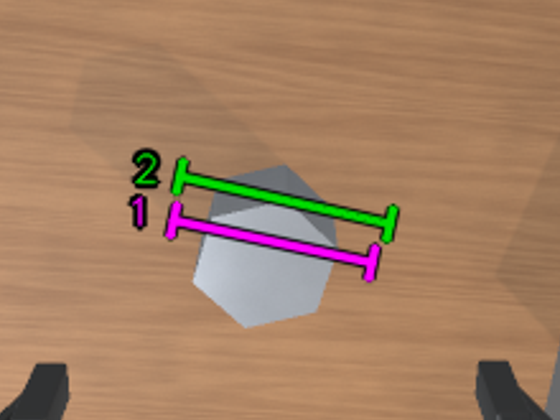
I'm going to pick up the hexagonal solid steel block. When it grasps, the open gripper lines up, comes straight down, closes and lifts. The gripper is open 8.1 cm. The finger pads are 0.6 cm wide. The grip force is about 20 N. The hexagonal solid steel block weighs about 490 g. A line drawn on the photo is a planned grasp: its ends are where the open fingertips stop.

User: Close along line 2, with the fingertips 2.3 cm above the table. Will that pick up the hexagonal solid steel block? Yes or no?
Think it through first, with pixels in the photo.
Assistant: Open fingertips: (179, 176) and (389, 224)
Way in: clear.
The fingers overlap it by 0.8 cm from their tips.
They meet a corner or a slope.
That's too steep for friction to hold.
Answer: No
